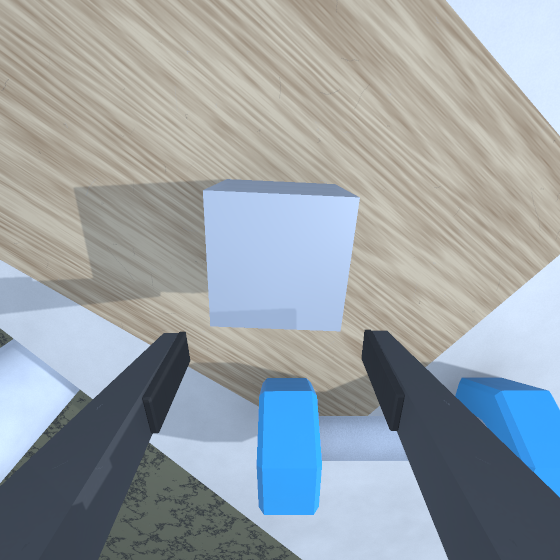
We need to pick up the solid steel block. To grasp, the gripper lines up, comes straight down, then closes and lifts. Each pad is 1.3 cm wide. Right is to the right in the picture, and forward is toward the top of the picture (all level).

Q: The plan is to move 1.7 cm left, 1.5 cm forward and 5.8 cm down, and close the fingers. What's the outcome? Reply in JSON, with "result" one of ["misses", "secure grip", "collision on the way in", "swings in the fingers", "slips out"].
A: {"result": "collision on the way in"}

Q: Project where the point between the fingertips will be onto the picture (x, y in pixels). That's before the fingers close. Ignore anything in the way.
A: (245, 255)

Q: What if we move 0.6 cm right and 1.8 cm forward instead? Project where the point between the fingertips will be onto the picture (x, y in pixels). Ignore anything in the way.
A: (293, 299)

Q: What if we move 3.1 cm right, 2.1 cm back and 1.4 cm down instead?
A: (347, 365)

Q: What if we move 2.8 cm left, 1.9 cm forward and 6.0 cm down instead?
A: (224, 247)

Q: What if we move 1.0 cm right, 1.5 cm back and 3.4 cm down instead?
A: (297, 329)

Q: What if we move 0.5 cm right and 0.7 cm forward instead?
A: (290, 327)

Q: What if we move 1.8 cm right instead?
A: (324, 345)

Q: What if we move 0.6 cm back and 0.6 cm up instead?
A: (275, 368)
